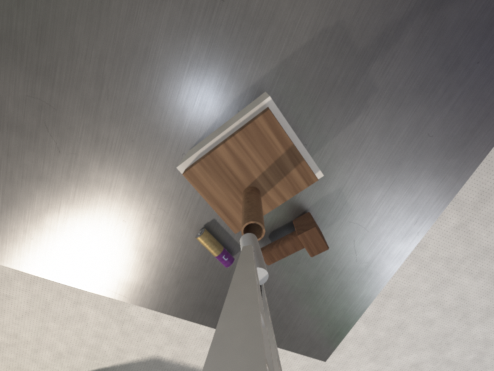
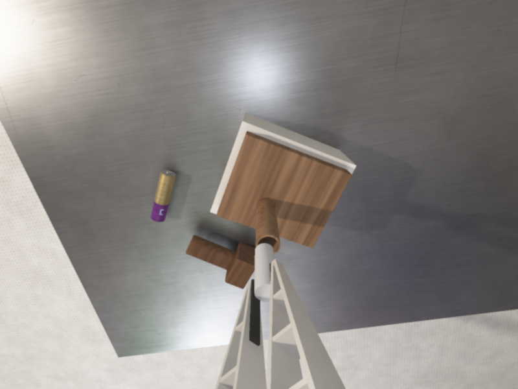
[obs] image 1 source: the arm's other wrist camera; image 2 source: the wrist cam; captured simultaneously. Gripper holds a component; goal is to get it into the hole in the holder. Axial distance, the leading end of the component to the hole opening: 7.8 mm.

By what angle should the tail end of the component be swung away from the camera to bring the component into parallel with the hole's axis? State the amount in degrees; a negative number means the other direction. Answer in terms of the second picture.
-7.2

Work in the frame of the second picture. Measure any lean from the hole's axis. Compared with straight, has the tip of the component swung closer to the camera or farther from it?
closer

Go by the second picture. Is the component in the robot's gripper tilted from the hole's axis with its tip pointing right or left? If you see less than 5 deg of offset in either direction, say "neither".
neither

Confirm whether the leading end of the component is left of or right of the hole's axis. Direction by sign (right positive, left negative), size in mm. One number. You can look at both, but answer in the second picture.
-2.3

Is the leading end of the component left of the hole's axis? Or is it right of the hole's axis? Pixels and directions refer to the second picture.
left

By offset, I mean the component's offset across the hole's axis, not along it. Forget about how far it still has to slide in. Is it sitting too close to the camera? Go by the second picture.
Yes
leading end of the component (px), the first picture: (248, 240)
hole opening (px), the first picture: (253, 231)
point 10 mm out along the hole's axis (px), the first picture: (253, 241)
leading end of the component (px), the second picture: (264, 250)
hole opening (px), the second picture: (267, 245)
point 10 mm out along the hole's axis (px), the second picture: (268, 255)
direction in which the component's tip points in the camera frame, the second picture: [-0.03, -0.49, 0.87]
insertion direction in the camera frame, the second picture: [0.00, -0.38, 0.92]
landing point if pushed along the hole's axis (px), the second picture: (263, 242)
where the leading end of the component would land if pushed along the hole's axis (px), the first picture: (248, 233)
